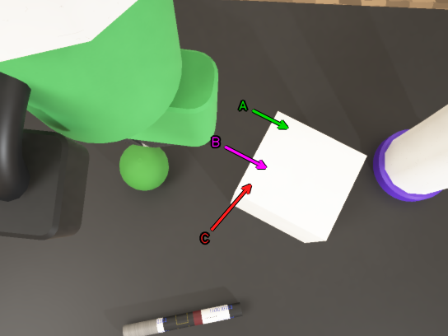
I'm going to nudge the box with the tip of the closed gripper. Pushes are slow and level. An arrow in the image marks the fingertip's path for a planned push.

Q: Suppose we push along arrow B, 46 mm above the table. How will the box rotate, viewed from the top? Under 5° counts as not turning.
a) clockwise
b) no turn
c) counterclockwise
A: b
